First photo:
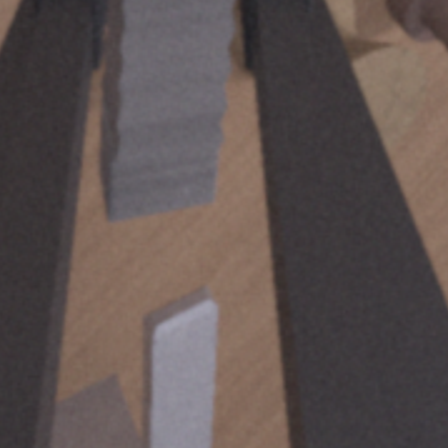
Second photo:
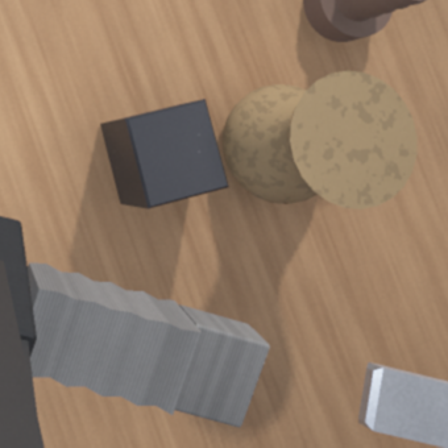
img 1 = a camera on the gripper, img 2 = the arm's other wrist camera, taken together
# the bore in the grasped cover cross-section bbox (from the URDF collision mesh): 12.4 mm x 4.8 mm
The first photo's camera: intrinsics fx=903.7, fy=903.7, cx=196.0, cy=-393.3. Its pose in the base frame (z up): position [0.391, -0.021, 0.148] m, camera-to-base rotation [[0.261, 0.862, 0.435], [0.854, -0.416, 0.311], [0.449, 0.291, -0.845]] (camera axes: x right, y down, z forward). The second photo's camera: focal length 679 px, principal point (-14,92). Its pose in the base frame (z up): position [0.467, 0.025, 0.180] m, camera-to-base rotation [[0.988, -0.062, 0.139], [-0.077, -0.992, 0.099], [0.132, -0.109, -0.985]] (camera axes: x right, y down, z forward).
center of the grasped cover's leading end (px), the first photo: (156,186)
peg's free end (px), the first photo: (180,306)
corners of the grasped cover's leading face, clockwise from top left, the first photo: (97,169), (200,151), (216,203), (107,224)
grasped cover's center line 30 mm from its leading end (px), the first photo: (165,34)
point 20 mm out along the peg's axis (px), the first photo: (183,216)
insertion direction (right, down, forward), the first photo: [-0.03, 0.95, 0.31]
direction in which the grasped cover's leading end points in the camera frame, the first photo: [-0.06, 0.95, 0.30]
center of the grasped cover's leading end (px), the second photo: (244,374)
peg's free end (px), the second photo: (365,394)
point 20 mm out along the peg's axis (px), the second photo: (270,371)
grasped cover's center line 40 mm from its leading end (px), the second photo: (52,321)
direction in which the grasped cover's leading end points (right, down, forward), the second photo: [0.95, 0.29, 0.10]
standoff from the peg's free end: 21.9 mm
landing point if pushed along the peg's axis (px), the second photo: (346,398)
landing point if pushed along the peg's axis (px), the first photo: (154,284)
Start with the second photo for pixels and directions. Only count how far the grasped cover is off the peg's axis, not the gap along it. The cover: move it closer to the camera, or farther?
Closer
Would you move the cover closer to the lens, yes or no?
Yes
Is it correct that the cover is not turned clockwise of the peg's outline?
No
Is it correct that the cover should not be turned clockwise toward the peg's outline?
Yes
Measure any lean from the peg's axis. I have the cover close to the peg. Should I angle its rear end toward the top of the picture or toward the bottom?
Bottom
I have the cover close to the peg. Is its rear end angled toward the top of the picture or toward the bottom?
Top
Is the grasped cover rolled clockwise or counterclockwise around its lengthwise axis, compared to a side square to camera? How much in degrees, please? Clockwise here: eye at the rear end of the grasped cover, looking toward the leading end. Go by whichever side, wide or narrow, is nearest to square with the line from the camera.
clockwise, 21°
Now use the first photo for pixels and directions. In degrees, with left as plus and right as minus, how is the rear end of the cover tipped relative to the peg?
-2°
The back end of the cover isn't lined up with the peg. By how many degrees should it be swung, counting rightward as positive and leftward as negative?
-2°
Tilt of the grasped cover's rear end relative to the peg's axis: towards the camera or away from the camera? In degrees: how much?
away, 1°
